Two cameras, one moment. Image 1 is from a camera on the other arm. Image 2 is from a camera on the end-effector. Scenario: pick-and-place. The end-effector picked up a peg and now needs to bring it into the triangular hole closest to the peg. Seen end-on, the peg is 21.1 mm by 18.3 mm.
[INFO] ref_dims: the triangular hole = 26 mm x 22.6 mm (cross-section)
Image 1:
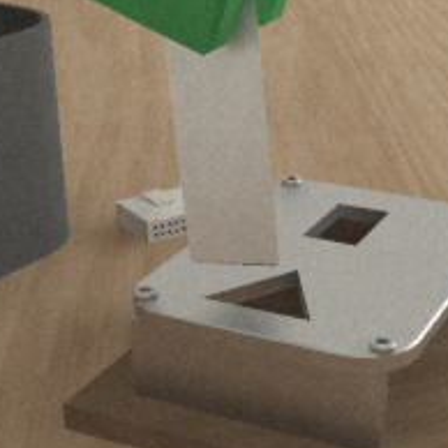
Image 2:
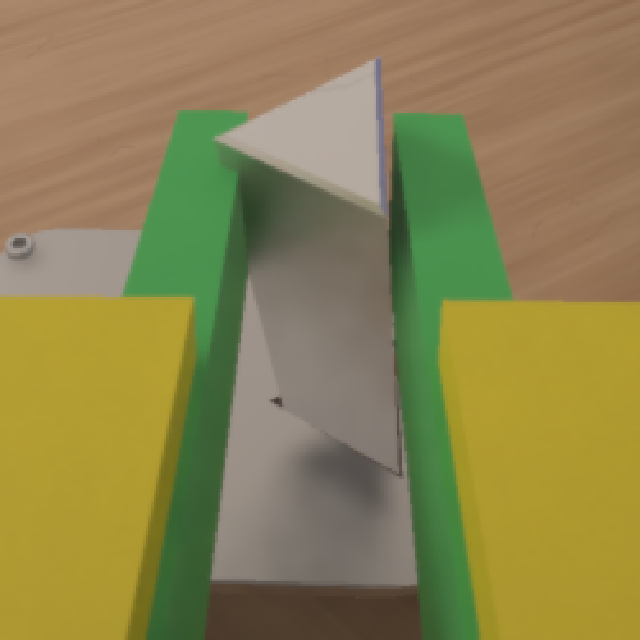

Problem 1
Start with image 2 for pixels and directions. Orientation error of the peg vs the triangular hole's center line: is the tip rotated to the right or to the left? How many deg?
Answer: 4° right
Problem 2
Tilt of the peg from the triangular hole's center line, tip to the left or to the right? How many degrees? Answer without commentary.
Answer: 4° right
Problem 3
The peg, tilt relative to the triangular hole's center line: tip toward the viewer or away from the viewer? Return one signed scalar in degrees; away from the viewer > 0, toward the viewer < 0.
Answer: 8
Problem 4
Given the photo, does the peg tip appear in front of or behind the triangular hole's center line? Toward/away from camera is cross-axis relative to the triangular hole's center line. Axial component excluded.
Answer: In front
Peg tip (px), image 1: [246, 257]
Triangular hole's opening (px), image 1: [269, 295]
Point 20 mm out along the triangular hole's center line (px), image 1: [270, 208]
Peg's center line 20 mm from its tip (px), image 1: [237, 165]
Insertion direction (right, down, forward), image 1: [0.00, 0.86, 0.51]
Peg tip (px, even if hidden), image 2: [358, 409]
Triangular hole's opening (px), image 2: [356, 403]
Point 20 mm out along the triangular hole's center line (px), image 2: [360, 337]
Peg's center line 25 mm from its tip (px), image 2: [351, 342]
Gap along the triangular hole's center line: 8 mm
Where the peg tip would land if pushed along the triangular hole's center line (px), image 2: [357, 434]
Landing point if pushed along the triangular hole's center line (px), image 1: [246, 290]
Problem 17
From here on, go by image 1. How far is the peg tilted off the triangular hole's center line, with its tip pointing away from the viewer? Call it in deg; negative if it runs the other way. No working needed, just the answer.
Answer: -8
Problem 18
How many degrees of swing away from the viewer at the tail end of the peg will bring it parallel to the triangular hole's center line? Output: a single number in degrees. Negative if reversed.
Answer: -8
